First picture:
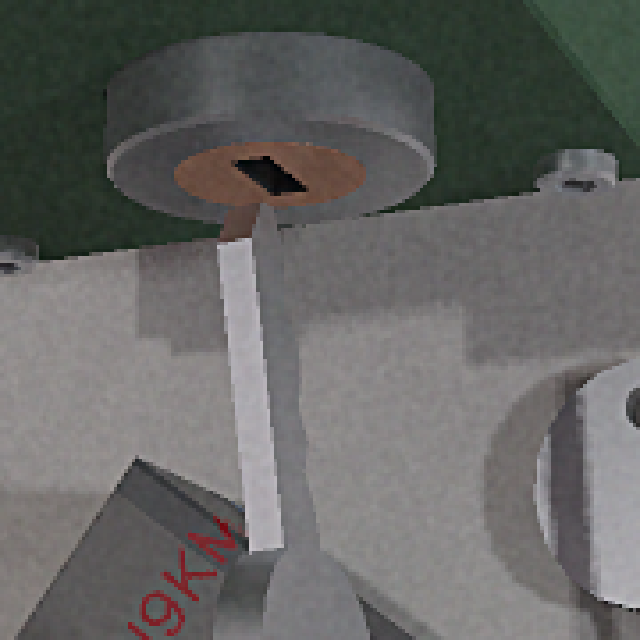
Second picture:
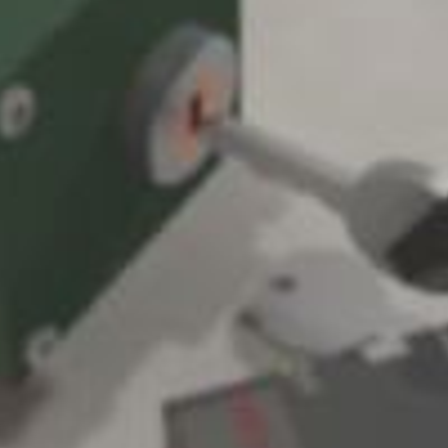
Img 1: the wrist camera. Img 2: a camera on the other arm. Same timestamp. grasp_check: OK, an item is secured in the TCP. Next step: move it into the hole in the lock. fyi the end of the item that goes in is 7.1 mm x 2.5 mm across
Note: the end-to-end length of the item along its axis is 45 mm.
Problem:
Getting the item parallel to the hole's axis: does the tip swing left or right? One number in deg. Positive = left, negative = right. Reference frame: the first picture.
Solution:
-5.6
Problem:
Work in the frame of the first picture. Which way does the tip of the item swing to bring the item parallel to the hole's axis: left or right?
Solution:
right
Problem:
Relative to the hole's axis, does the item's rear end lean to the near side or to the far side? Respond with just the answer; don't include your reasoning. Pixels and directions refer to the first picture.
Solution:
far side
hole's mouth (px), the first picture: (270, 175)
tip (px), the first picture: (250, 208)
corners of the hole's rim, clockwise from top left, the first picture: (228, 161), (268, 155), (310, 189), (272, 195)
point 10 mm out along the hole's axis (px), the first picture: (271, 319)
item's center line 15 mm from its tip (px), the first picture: (273, 424)
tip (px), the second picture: (201, 127)
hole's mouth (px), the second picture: (196, 113)
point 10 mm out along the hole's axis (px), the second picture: (256, 140)
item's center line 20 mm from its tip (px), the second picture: (327, 186)
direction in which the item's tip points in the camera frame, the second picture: [-0.88, -0.38, 0.29]
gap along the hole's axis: 2 mm
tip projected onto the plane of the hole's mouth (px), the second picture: (189, 122)
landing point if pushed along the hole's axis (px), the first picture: (250, 181)
